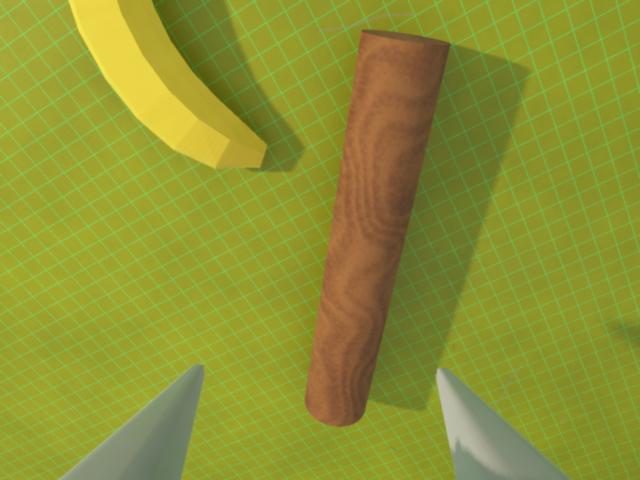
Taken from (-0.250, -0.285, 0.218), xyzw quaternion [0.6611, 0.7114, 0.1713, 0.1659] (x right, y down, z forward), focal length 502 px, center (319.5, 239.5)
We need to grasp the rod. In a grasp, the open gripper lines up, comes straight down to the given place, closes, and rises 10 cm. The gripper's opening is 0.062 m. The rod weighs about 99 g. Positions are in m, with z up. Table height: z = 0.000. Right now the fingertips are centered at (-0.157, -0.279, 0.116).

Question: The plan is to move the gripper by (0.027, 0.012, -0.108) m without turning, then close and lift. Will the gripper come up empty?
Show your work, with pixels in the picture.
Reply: Open fingertips: (279, 258) and (407, 260)
Their height above the table: 0.008 m
Way in: clear.
The fingers overlap it by 0.026 m from their tips.
Width at the pads: 0.034 m
Once gripped, the pads press on it about 5° from head-on.
Weight: about 99 g
Center of mass: (363, 253), 0.008 m horizontally from the middle of where it's gripped
The pads can hold that.
Answer: No

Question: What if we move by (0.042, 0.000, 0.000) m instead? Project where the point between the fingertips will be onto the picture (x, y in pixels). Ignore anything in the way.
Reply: (310, 475)

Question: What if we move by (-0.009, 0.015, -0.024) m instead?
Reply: (374, 296)
